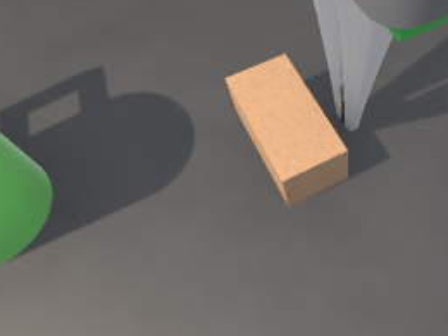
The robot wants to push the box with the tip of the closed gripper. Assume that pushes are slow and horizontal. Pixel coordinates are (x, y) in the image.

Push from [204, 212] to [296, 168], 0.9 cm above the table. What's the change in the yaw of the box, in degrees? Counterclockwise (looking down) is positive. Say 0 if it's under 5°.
18
